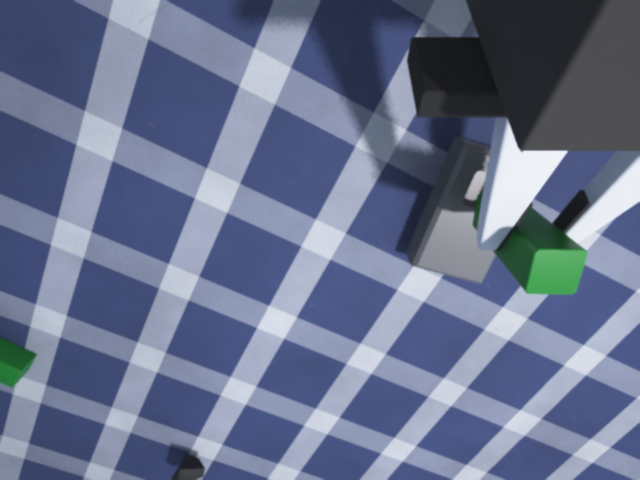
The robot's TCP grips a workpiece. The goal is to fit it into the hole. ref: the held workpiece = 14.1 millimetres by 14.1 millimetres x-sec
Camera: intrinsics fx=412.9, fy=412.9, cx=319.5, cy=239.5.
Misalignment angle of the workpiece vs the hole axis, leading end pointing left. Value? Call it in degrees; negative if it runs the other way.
-1
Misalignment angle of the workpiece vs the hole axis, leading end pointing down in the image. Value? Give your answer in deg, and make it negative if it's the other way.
0
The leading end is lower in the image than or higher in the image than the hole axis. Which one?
lower
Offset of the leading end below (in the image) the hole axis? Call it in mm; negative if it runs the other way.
3
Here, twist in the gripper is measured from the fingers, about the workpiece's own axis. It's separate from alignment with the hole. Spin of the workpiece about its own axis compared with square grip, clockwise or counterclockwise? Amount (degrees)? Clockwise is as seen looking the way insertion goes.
0 deg
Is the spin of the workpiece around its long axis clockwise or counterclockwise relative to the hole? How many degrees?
counterclockwise, 16 deg
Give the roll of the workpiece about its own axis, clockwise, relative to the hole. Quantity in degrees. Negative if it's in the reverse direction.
-16
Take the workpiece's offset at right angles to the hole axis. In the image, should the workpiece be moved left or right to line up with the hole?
Right
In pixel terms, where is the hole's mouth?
(486, 192)
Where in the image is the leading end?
(493, 210)
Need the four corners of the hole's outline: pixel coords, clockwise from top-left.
(477, 169), (511, 180), (494, 213), (461, 204)
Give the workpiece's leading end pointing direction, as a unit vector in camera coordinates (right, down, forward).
[0.03, -0.42, 0.91]
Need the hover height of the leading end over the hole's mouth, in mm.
13 mm
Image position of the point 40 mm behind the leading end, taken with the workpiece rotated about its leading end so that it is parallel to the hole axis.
(545, 260)
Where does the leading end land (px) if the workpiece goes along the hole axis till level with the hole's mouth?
(481, 199)
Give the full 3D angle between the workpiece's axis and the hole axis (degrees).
1 deg
